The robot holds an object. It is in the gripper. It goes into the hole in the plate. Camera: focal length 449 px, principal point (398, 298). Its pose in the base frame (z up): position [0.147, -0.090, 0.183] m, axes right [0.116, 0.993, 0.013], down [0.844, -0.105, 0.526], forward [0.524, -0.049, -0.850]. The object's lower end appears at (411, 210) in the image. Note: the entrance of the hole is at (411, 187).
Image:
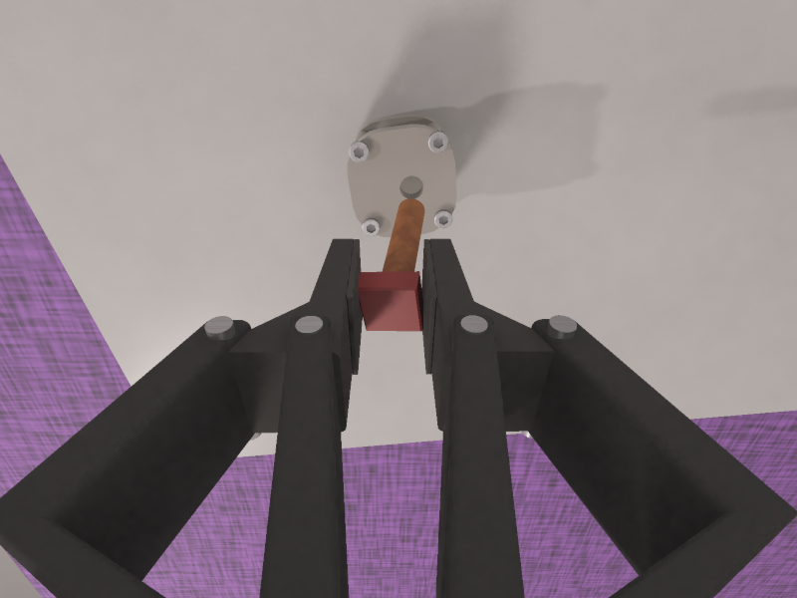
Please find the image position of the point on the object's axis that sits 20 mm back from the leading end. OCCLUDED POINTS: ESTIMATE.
(403, 249)
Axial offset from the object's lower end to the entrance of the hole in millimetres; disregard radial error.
27.0 mm
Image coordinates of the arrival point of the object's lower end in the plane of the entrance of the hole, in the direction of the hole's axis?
(408, 183)
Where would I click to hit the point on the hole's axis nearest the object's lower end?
(415, 215)
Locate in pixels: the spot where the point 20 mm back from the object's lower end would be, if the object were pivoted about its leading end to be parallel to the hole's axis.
(414, 237)
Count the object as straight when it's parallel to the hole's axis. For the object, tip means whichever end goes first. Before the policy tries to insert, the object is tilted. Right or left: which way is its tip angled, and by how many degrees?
Right, 10 degrees
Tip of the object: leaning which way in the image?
Right
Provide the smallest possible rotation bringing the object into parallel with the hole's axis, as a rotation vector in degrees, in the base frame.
[-10, -10, 0]
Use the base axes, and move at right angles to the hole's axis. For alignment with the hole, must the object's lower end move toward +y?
Yes
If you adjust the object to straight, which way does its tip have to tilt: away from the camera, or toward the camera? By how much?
Away from the camera, 10 degrees
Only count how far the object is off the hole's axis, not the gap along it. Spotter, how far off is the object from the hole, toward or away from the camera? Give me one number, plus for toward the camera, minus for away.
+1.9 mm
